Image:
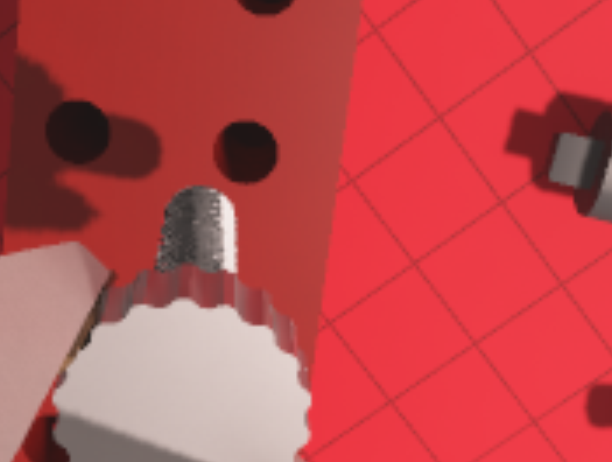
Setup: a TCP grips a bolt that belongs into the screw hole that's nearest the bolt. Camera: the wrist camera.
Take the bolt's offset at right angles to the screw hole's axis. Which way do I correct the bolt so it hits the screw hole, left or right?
right
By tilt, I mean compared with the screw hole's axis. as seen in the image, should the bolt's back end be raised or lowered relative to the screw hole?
it should be raised.
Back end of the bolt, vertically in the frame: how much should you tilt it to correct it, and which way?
6°, up
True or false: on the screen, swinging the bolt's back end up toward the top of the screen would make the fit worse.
False
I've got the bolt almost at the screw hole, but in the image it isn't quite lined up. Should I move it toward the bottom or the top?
top
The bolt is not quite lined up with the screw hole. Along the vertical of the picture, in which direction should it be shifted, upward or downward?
Upward
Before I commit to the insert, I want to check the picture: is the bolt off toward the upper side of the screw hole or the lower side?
It's off toward the lower side in the picture.
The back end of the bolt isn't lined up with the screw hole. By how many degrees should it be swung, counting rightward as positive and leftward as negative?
-4°
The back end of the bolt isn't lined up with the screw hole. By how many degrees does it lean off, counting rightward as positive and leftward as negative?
+4°
